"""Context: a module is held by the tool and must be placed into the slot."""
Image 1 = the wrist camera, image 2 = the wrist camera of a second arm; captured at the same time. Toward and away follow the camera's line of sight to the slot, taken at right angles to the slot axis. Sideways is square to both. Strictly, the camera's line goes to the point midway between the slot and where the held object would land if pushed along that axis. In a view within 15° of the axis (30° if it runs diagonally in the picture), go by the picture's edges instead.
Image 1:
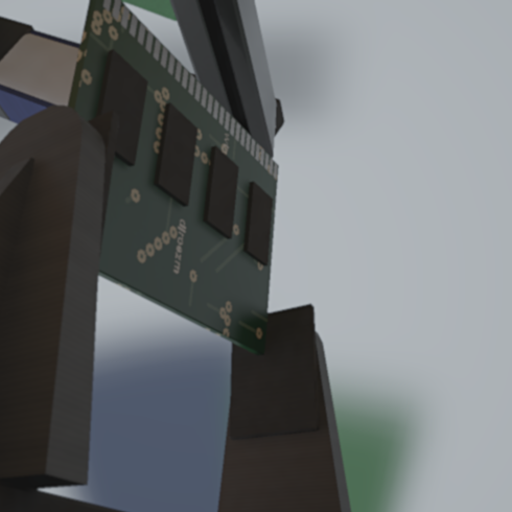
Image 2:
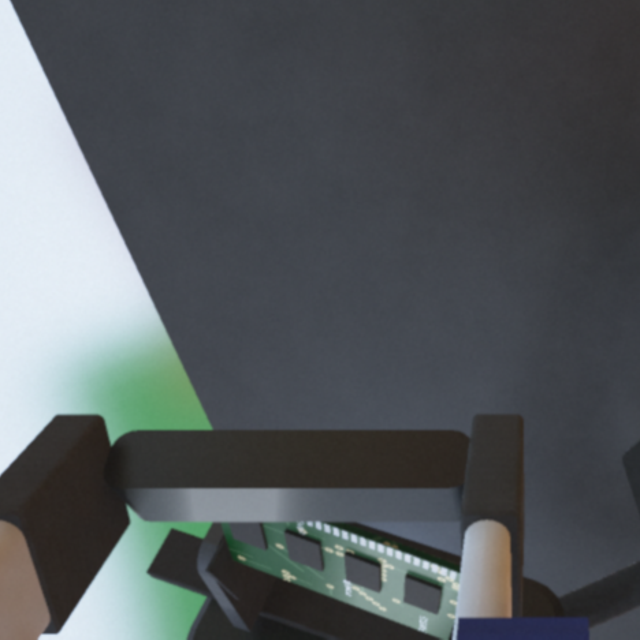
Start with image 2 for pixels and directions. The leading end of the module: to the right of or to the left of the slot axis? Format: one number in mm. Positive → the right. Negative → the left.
1.5
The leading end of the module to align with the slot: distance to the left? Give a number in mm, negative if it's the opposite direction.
1.5
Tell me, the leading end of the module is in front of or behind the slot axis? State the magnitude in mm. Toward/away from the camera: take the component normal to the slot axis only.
in front, 3.2 mm
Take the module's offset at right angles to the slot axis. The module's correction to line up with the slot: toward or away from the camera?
Away
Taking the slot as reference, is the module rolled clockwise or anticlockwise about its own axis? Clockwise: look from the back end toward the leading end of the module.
anticlockwise
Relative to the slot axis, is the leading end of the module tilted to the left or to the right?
right
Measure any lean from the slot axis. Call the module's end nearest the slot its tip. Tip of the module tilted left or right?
Right
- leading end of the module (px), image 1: (203, 90)
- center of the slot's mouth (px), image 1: (222, 59)
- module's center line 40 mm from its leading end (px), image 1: (177, 300)
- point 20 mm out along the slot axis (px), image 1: (213, 140)
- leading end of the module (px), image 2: (334, 522)
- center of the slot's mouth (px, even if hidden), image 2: (310, 492)
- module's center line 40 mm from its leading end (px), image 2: (341, 594)
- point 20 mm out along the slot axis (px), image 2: (330, 531)
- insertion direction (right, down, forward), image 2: [0.00, -0.59, -0.81]
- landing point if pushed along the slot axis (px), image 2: (324, 501)
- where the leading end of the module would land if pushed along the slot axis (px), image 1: (208, 48)
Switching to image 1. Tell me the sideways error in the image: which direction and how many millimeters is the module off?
Left, 2.8 mm
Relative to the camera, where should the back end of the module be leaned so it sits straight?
Toward the camera
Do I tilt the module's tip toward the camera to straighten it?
No.
